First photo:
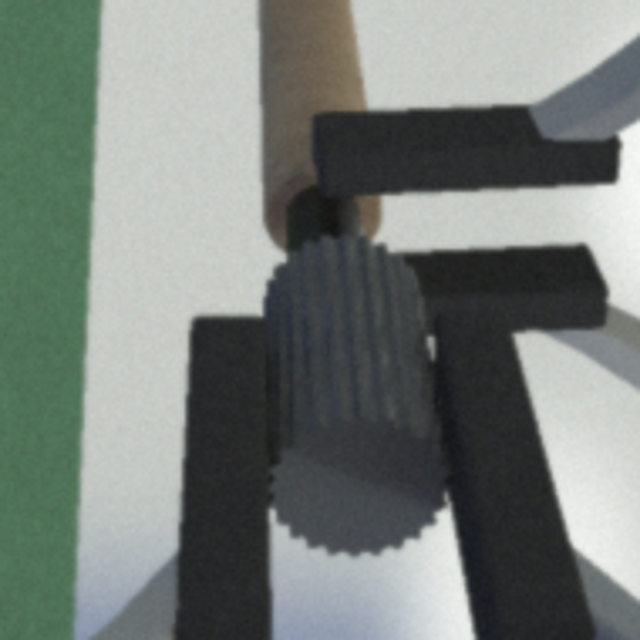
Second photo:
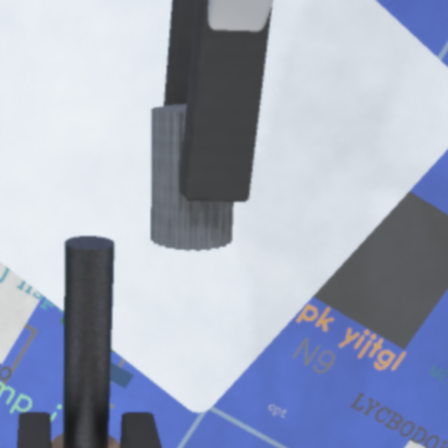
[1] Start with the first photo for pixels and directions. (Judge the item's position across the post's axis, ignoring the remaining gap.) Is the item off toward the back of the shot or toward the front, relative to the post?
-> Toward the front
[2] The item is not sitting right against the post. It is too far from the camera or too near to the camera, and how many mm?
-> Too near to the camera, by 17.9 mm.
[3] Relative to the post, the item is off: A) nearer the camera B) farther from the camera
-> A
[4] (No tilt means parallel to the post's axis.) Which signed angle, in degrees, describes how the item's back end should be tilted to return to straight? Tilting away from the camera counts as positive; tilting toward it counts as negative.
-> -2°
